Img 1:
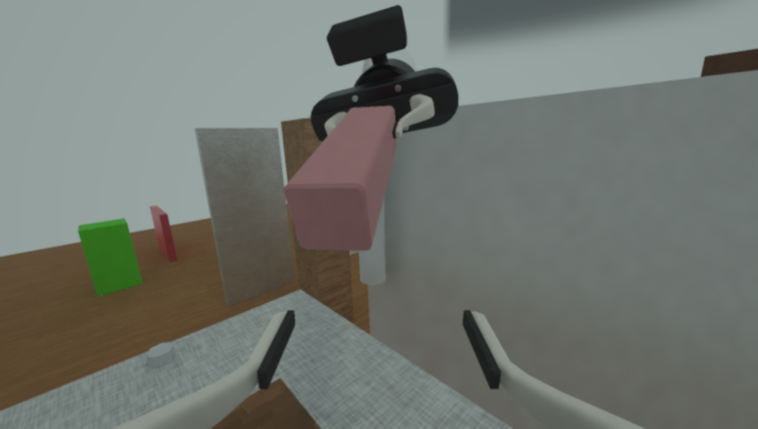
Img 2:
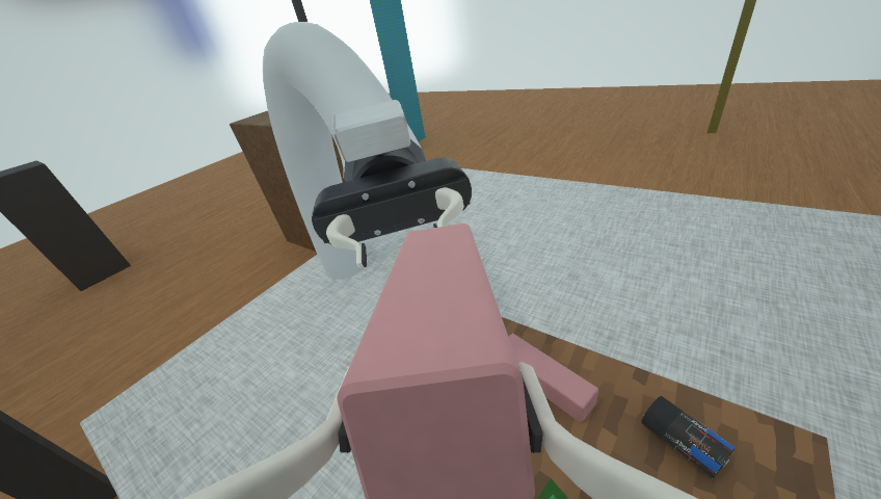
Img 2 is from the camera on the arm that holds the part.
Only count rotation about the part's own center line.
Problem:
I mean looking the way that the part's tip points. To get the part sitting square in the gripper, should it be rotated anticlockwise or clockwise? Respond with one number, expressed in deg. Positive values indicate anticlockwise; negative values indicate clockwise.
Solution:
-9
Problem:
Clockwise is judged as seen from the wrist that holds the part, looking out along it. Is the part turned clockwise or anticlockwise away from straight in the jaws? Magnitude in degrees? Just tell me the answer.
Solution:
9° anticlockwise
